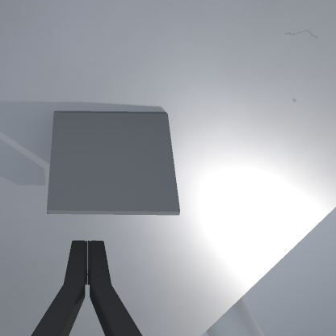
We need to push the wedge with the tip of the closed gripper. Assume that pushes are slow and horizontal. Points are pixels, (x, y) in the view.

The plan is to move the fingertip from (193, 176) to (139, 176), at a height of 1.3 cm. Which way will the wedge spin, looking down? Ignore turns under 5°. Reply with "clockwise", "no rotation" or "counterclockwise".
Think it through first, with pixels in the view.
In the view, it goes mostly left.
The center of mass is at (110, 162).
The push's line passes below the center of mass.
Pushing left, below the center of mass, turns it clockwise.
Answer: clockwise
